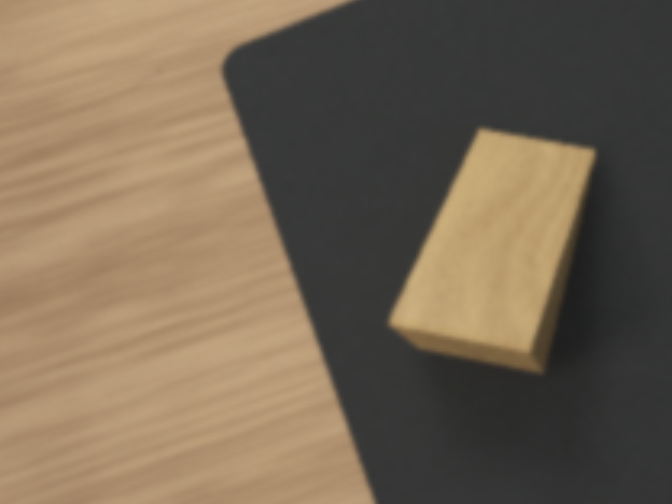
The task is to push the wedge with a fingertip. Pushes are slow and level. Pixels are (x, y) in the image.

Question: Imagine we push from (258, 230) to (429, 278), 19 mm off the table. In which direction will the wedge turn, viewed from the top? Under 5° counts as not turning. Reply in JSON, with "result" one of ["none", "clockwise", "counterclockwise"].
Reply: {"result": "counterclockwise"}
